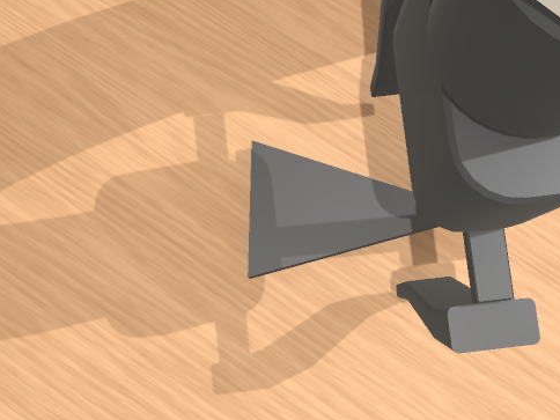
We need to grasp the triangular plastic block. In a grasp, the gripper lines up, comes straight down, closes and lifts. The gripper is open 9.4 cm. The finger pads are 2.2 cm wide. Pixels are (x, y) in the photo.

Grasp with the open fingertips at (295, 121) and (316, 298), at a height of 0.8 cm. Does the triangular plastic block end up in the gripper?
Yes
